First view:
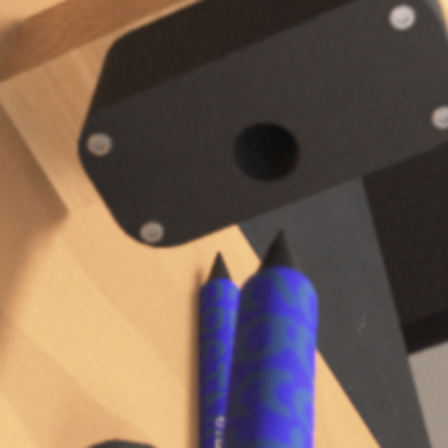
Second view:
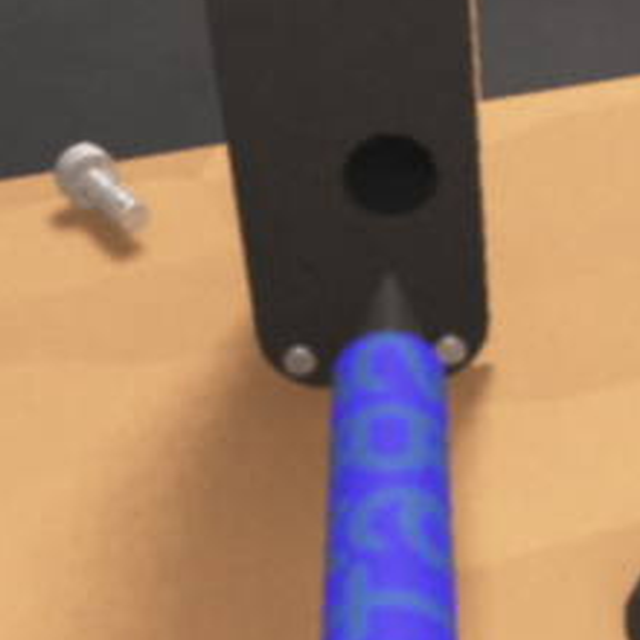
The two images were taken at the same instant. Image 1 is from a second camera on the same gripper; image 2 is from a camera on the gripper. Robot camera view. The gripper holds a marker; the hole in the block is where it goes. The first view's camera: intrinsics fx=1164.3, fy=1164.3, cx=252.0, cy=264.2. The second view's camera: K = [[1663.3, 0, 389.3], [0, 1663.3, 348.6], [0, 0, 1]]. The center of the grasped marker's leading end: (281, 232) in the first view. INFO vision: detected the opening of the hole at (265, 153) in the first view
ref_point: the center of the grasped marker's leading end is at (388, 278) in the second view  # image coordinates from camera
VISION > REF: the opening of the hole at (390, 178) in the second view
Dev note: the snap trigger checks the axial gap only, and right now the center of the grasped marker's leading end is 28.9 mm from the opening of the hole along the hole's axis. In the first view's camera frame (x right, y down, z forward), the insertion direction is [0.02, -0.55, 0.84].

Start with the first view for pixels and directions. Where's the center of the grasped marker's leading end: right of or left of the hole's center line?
Right
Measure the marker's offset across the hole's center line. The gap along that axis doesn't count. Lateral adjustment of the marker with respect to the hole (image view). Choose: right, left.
Left
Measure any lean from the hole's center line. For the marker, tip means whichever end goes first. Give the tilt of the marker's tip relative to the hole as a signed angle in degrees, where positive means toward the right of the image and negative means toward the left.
+2°
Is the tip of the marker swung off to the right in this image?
Yes.
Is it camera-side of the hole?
Yes.
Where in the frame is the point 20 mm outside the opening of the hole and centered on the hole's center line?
(263, 210)
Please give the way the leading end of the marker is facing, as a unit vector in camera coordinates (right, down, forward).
[0.06, -0.56, 0.83]
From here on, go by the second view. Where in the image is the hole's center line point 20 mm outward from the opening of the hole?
(390, 261)
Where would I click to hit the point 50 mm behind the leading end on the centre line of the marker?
(389, 606)
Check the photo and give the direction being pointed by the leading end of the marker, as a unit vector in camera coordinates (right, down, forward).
[0.00, -0.59, 0.81]
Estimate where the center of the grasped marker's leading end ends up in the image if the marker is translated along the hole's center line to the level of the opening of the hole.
(388, 155)
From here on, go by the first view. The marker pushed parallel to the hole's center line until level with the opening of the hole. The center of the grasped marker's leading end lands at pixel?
(282, 147)
